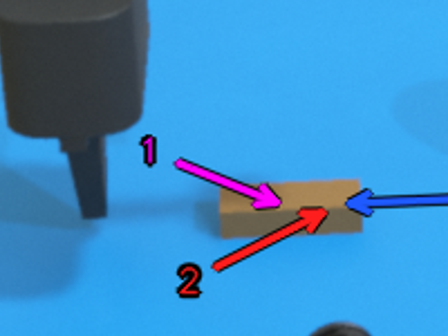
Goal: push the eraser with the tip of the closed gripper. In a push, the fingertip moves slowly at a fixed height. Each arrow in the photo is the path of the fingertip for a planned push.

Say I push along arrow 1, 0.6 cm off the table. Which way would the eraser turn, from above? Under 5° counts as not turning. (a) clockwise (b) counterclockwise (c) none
b
